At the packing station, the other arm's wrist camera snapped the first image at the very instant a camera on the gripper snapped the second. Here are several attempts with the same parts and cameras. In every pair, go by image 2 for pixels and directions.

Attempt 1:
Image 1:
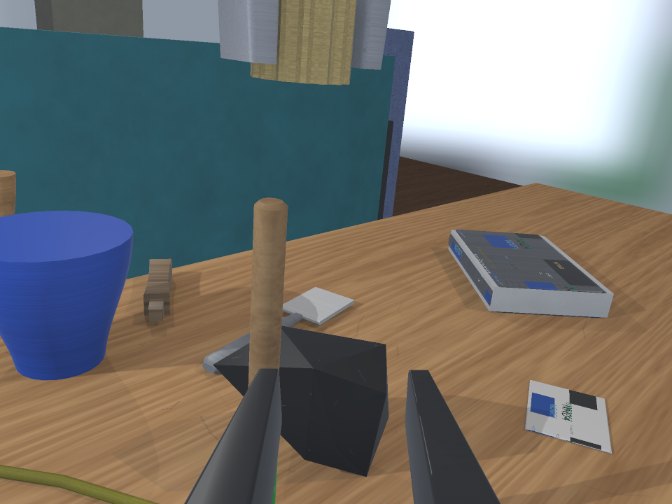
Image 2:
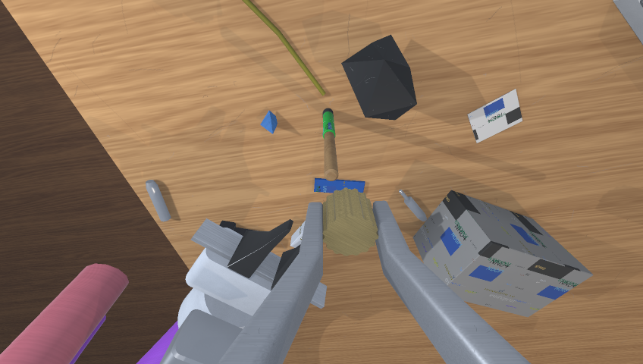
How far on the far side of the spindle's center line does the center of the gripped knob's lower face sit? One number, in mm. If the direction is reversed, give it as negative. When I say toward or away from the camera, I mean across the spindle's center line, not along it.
0.8
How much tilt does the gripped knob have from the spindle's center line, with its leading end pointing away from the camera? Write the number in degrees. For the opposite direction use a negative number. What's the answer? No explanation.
0
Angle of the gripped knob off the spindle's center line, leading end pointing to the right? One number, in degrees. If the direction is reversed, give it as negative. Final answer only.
0
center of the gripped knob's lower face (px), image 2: [346, 207]
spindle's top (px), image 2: [331, 176]
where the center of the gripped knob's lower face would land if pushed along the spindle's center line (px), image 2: [342, 176]
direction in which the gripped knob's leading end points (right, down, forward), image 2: [0.01, -0.54, 0.84]

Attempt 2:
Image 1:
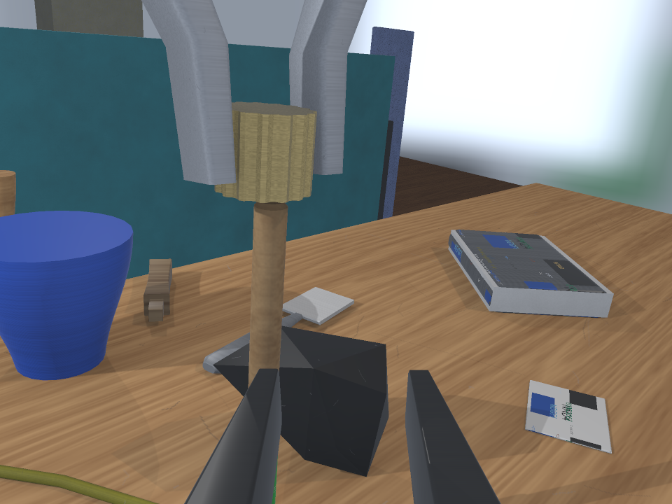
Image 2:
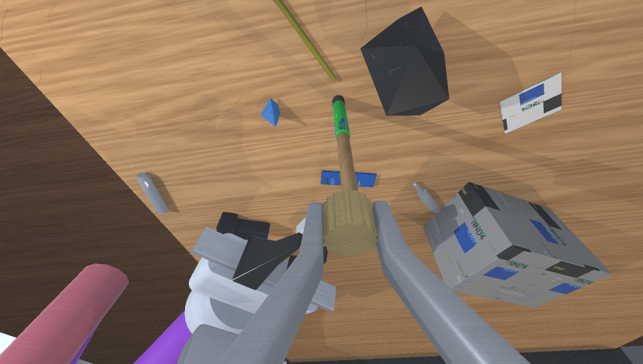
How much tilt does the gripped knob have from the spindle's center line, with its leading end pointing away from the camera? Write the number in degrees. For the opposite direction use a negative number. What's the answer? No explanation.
0
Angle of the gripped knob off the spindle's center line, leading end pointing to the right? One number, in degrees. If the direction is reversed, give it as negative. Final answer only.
0
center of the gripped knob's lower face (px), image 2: [346, 207]
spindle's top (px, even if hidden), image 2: [351, 202]
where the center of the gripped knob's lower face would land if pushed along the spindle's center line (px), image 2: [346, 202]
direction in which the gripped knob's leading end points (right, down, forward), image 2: [0.00, -0.66, 0.75]

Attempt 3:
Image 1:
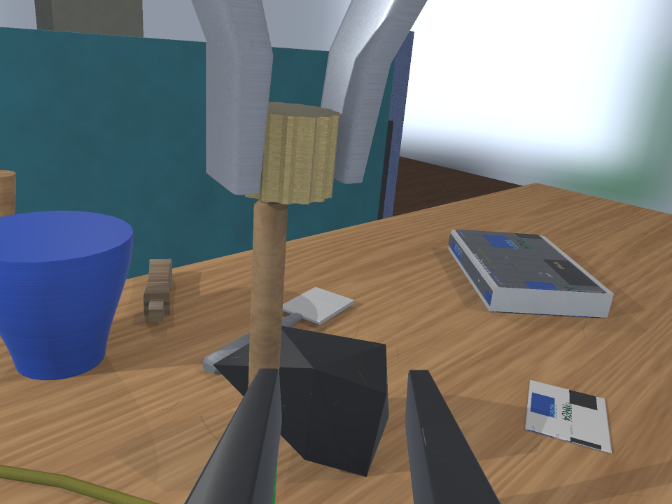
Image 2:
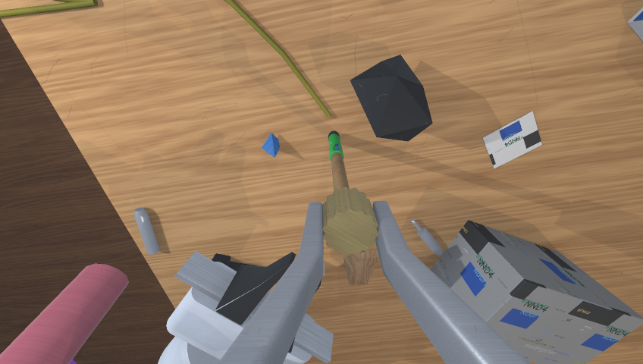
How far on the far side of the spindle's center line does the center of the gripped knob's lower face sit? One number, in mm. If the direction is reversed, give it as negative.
3.2
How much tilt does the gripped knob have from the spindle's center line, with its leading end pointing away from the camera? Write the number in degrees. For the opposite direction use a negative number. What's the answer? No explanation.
-1
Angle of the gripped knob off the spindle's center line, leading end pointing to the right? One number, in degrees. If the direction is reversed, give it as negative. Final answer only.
0
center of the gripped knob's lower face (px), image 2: [346, 208]
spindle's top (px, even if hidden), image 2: [342, 199]
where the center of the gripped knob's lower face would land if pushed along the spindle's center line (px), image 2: [346, 204]
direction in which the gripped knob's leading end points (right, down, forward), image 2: [0.01, -0.44, 0.90]

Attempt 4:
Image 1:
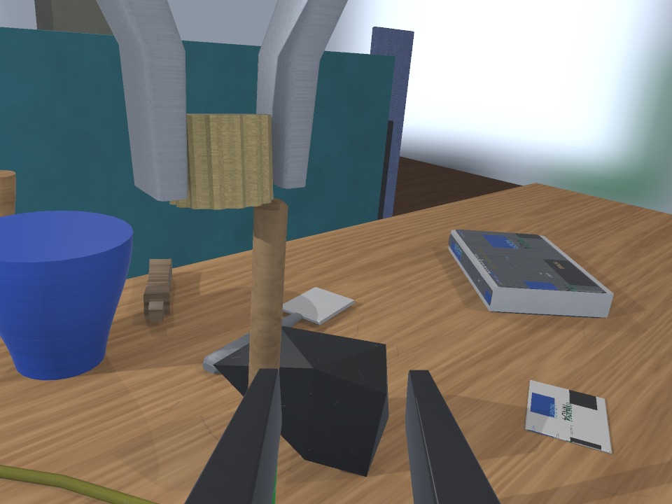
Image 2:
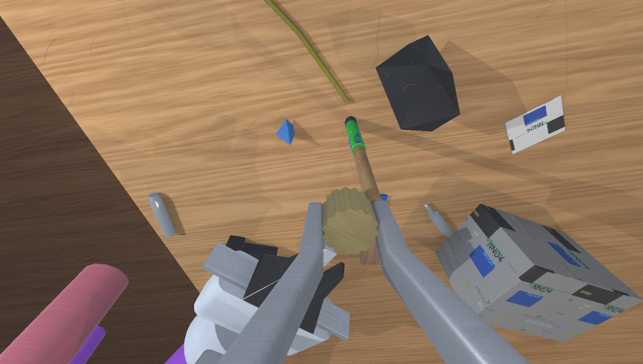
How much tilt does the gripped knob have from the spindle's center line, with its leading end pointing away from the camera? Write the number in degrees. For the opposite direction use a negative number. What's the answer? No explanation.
7
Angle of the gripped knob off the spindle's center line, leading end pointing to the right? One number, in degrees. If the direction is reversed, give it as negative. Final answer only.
-2
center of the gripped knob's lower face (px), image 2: [346, 208]
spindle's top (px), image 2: [374, 204]
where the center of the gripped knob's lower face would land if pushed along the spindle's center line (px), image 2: [346, 206]
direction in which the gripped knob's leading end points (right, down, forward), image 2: [0.01, -0.43, 0.90]

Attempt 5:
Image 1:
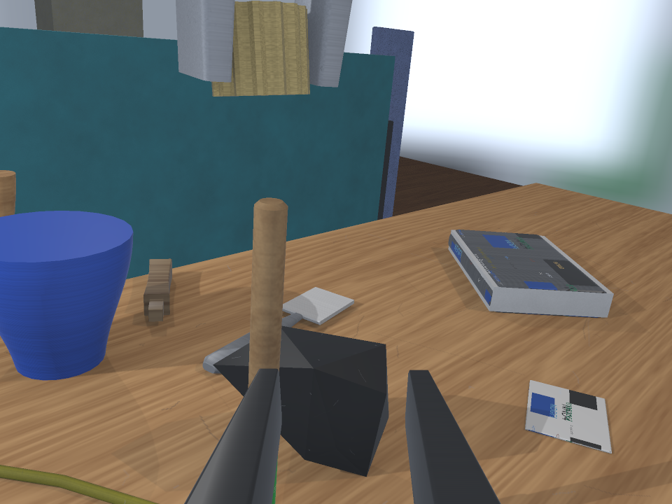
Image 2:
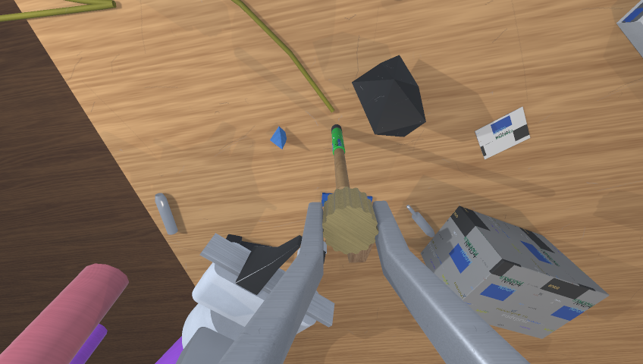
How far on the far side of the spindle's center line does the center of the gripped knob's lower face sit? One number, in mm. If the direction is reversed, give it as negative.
-6.7
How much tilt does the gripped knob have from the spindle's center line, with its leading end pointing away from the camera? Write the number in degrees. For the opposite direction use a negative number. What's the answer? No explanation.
7
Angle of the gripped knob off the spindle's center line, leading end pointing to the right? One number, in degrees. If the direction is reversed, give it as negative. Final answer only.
1
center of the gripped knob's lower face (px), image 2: [347, 208]
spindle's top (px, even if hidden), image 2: [343, 193]
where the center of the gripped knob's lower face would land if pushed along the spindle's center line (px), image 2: [344, 183]
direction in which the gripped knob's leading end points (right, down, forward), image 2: [0.05, -0.38, 0.92]

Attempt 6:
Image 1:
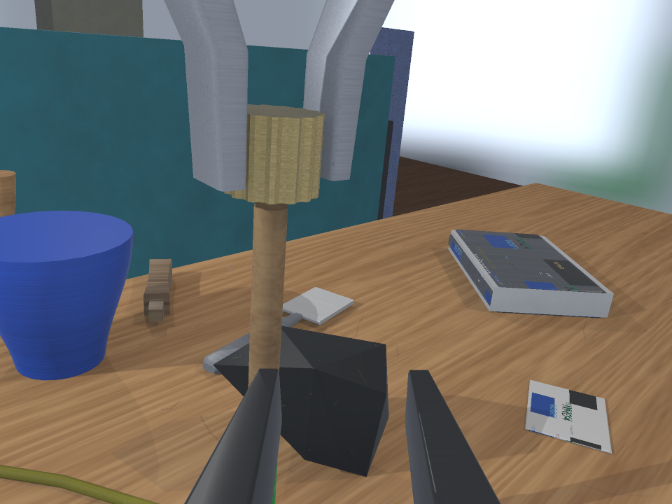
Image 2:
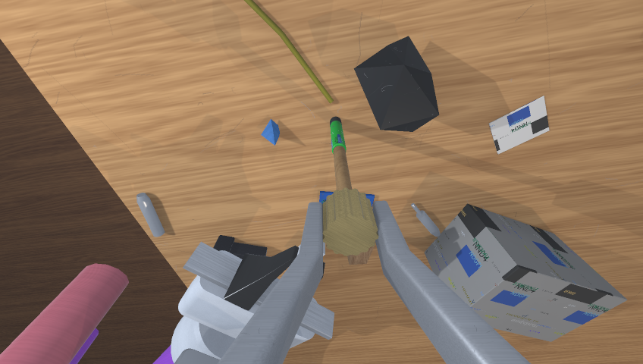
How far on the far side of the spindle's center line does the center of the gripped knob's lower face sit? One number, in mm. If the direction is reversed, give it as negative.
0.0
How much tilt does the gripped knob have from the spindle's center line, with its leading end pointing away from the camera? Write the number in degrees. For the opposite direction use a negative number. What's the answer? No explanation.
0
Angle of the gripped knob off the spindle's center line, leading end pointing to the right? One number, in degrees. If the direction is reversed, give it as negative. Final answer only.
0
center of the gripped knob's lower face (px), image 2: [346, 207]
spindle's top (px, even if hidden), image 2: [346, 204]
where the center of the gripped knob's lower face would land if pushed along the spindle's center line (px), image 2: [346, 204]
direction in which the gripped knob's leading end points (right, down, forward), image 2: [0.01, -0.54, 0.84]
